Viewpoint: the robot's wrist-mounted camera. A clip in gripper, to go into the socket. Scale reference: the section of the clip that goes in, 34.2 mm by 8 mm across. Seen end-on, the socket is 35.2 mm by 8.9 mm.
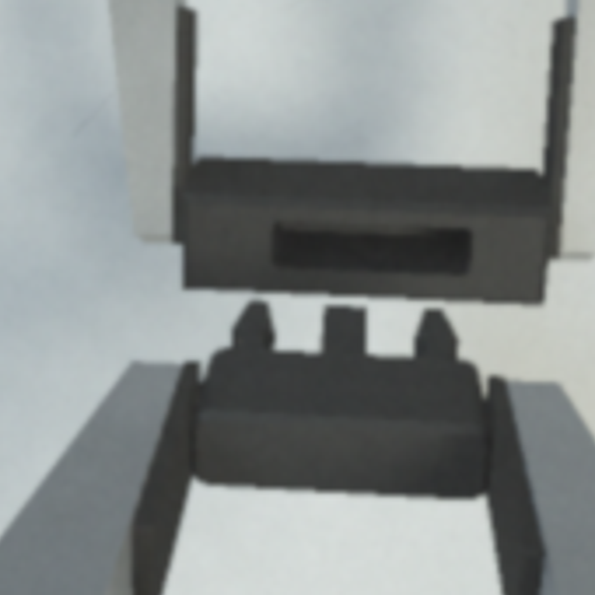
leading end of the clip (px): (344, 327)
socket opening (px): (371, 248)
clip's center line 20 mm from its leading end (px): (342, 381)
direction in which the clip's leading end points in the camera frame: [0.09, -0.35, 0.93]
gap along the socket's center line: 27.7 mm
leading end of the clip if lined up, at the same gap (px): (371, 307)
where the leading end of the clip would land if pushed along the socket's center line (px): (347, 266)

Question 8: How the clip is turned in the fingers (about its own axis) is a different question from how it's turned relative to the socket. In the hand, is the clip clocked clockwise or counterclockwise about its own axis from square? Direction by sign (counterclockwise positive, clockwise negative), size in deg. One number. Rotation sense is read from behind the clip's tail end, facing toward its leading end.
0.0

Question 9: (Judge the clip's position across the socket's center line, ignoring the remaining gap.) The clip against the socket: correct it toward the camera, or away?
toward the camera

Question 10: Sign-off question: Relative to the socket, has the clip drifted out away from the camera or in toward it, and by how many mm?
Out away from the camera, 3.5 mm
